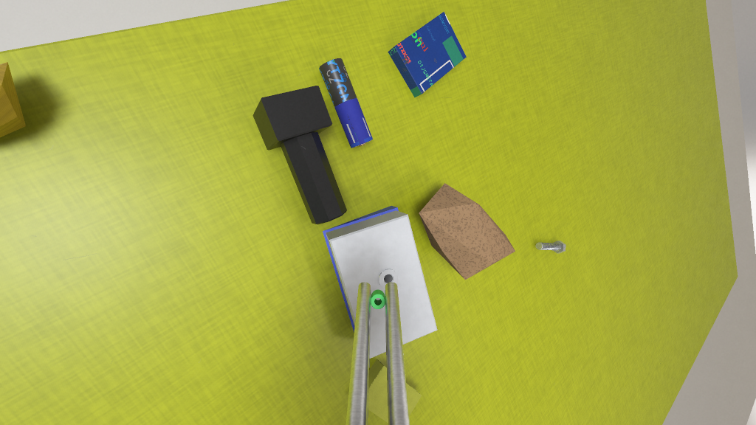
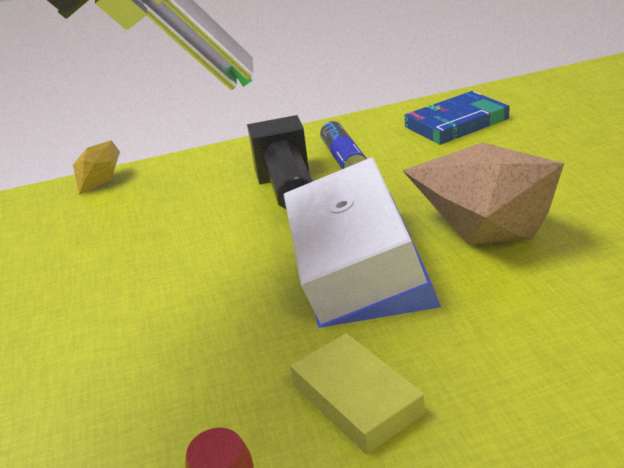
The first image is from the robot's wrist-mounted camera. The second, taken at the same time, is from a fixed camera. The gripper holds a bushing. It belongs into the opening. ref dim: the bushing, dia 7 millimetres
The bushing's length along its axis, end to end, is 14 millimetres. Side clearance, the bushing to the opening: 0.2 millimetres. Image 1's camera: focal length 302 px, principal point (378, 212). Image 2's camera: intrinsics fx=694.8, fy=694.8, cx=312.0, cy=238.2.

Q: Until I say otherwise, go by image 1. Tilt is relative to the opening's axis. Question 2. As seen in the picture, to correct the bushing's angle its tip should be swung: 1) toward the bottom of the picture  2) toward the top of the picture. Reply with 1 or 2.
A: 2
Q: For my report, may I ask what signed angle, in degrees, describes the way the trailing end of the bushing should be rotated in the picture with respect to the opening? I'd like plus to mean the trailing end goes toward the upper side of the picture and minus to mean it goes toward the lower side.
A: -13.0°
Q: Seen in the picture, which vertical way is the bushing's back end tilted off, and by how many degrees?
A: Up, 13.0°
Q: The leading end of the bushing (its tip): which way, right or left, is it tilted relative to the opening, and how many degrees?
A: Right, 14.2°
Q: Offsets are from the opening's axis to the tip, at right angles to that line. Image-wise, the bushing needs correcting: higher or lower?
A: Lower
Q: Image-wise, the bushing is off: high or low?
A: High
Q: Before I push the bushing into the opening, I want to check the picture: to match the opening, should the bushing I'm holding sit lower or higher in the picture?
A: lower
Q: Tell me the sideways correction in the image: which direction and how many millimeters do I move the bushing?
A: Right, 31 mm
